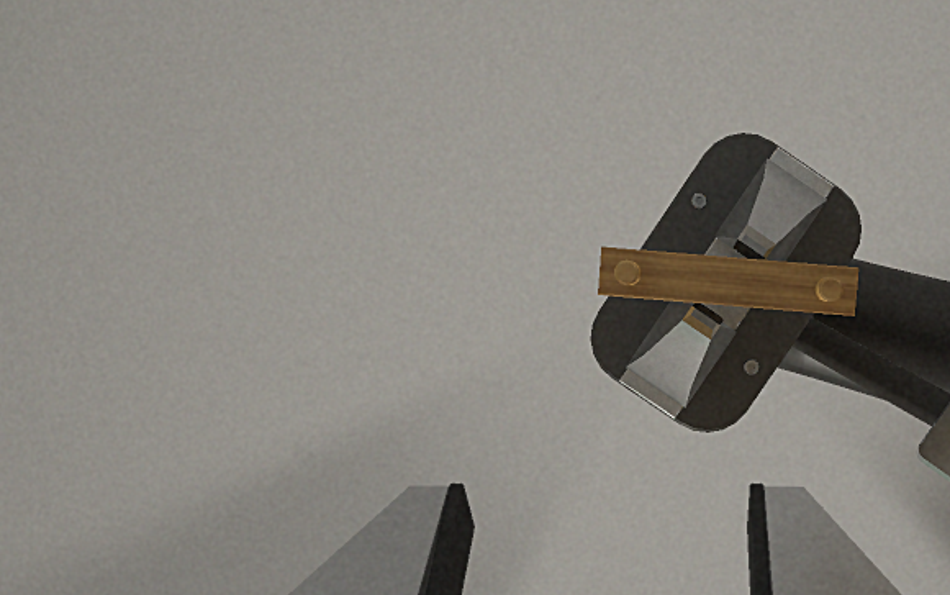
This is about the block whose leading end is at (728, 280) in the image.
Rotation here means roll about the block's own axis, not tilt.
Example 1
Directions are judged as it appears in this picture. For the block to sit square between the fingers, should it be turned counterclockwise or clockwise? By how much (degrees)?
30 degrees clockwise
